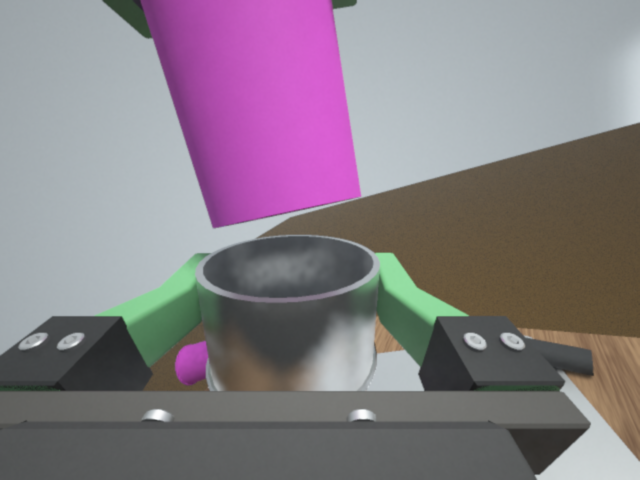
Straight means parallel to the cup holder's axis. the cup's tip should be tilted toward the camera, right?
no
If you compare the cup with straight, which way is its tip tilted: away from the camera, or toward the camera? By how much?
Toward the camera, 10 degrees
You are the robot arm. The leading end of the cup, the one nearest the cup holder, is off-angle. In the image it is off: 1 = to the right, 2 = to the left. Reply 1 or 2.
1
